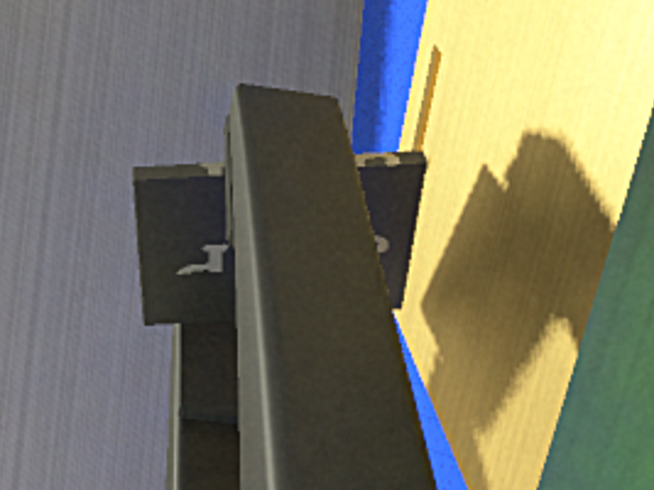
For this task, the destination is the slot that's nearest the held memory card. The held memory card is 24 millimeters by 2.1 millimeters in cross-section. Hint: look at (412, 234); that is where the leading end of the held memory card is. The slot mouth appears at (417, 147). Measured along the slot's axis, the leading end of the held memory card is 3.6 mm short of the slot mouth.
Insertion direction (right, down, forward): [0.99, 0.06, 0.09]
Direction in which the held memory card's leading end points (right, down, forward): [1.00, -0.06, 0.03]
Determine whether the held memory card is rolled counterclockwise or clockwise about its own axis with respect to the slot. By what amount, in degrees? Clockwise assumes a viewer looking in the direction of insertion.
Clockwise, 18°
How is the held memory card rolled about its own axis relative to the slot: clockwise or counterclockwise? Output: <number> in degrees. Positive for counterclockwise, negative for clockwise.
-18
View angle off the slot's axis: 74°
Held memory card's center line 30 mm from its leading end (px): (155, 250)
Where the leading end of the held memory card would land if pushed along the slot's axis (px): (443, 236)
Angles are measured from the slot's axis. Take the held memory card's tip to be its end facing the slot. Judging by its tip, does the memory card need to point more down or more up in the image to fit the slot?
down
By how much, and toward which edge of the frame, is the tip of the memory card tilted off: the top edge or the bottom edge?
7° toward the top edge
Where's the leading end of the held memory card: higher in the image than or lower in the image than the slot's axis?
Lower
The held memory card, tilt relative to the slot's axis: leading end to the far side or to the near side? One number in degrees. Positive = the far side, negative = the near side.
-3
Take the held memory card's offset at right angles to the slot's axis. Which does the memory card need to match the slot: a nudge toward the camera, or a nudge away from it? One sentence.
It needs a nudge away from the camera.
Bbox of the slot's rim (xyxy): [396, 48, 440, 240]
